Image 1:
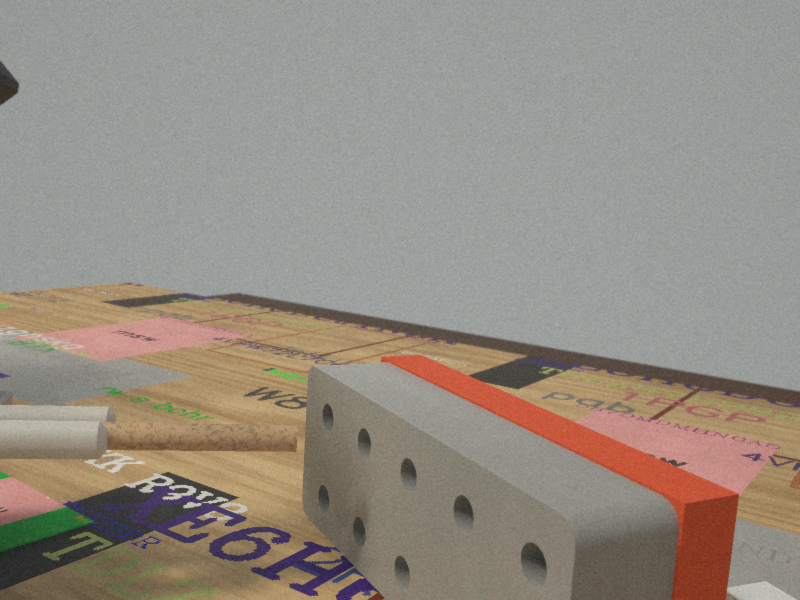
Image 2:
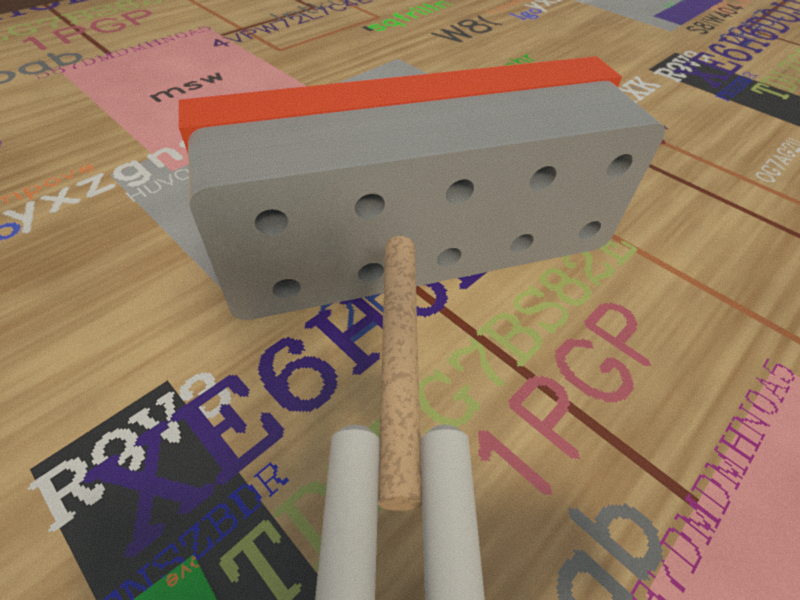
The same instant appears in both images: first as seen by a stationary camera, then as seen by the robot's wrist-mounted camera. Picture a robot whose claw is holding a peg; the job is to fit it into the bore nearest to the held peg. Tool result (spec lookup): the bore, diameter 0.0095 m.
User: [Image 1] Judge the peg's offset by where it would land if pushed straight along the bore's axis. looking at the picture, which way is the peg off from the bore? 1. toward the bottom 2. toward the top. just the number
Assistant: 2
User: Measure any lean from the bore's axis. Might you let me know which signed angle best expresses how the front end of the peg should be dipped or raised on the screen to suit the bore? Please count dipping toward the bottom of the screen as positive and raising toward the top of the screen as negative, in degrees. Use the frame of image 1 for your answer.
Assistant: -6.2°
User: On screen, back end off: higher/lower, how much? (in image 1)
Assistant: Higher, 6.2°
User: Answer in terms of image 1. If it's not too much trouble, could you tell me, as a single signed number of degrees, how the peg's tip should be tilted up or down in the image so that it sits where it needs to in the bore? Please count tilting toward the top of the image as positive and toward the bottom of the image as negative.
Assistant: +6.2°
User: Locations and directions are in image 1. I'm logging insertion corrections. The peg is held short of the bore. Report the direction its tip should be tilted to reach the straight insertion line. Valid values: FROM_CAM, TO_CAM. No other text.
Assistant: FROM_CAM
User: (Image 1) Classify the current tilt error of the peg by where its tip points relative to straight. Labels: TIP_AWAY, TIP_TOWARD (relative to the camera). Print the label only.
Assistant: TIP_TOWARD
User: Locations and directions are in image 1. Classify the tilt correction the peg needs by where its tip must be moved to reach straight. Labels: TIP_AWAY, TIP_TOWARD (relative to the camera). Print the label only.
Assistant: TIP_AWAY
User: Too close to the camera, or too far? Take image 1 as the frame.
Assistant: Too close.
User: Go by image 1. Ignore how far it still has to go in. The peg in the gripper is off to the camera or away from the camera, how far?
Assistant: To the camera, 3.6 mm.
